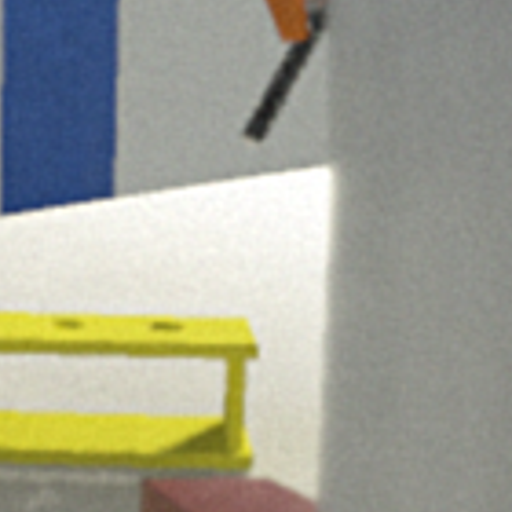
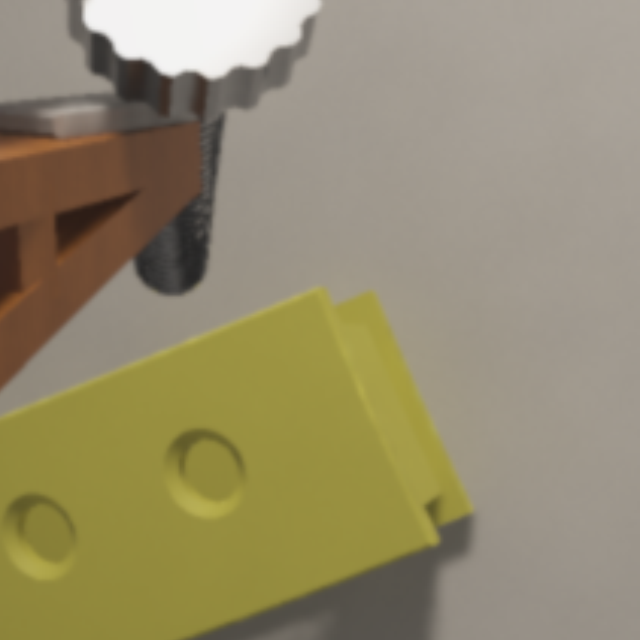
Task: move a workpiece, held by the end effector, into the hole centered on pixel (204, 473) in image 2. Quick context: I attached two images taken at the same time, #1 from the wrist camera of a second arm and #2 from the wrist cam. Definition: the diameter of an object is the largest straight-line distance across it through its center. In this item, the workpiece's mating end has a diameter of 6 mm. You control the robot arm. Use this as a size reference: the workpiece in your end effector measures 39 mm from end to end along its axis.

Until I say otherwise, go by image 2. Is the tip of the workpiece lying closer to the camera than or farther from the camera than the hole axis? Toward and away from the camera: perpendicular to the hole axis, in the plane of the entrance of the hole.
closer

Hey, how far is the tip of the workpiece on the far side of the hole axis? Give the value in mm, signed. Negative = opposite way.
-15.0

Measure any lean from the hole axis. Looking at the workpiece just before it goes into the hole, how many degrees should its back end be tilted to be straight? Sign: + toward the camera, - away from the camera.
-25.0°

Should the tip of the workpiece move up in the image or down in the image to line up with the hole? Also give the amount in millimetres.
down, 18.3 mm

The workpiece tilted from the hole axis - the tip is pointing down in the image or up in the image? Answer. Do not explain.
down
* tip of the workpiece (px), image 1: (250, 142)
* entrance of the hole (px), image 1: (163, 326)
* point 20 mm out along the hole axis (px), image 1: (165, 236)
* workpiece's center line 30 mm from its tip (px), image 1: (310, 33)
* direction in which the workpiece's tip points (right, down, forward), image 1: [-0.49, 0.87, -0.06]
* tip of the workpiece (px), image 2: (170, 261)
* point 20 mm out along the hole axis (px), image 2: (133, 495)
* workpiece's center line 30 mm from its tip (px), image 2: (185, 45)
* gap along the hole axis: 39.9 mm
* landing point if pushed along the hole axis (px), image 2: (306, 277)
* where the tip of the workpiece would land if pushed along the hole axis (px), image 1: (243, 315)
